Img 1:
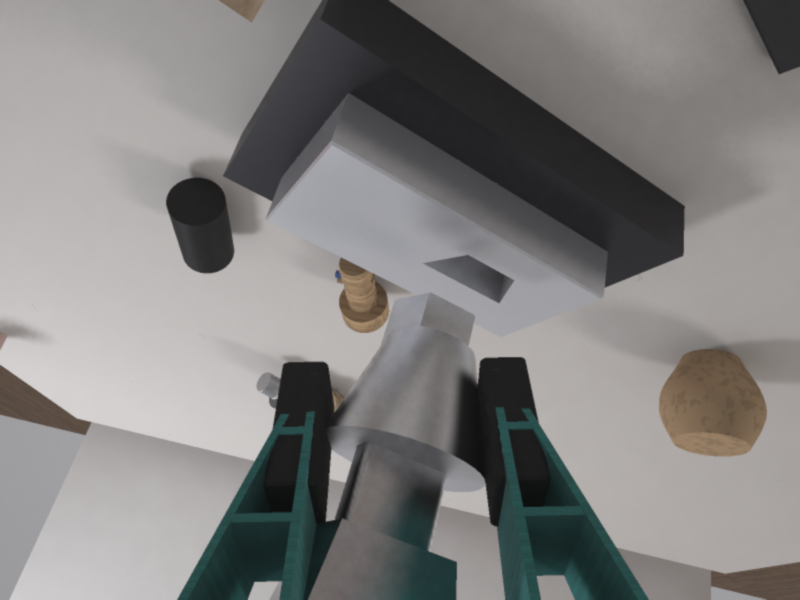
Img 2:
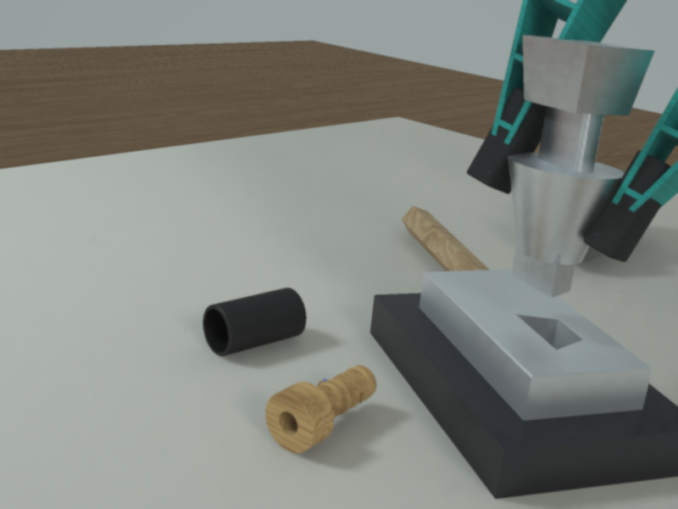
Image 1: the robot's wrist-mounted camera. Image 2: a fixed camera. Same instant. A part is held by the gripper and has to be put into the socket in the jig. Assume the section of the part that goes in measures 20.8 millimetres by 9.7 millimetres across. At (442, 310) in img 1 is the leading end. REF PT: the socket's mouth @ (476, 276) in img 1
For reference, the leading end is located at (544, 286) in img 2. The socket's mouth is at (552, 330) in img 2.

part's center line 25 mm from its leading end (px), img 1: (416, 407)
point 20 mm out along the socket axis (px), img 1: (461, 349)
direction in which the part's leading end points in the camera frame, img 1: [0.26, -0.83, 0.49]
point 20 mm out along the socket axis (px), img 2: (565, 268)
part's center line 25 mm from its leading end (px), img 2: (558, 205)
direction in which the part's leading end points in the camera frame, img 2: [-0.10, 0.95, 0.29]
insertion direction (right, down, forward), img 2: [-0.09, 0.93, 0.35]
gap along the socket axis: 11.9 mm
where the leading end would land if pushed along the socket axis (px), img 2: (537, 321)
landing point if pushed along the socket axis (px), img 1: (451, 267)
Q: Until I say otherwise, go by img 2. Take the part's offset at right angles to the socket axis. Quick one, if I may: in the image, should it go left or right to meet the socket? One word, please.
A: right
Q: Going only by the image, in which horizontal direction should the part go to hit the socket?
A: Rightward
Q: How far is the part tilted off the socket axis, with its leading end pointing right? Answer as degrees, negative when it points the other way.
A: 0.8
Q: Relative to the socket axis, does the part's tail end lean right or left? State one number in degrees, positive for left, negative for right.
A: 0.8
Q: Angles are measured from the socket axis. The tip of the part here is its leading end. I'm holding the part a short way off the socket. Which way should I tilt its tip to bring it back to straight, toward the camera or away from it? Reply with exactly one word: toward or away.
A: away
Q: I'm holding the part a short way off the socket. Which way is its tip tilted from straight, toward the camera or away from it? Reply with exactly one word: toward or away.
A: toward
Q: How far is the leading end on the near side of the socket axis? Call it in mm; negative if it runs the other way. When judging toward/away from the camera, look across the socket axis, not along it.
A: -4.1
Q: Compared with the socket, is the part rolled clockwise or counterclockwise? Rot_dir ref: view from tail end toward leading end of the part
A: counterclockwise
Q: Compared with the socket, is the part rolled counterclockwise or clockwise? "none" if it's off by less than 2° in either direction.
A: counterclockwise
